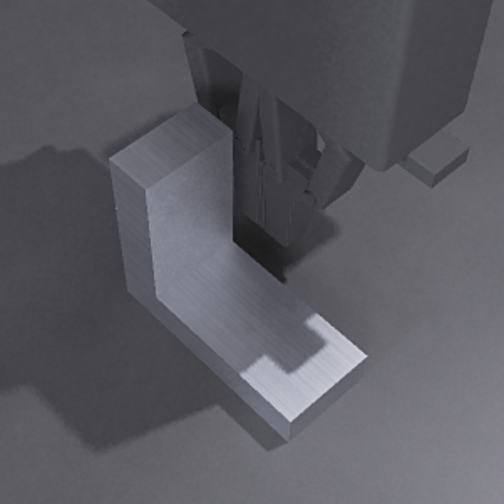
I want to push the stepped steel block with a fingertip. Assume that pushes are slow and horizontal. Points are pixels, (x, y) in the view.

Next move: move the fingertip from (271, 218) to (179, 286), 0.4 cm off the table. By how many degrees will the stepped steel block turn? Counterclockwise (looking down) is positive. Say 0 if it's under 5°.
21
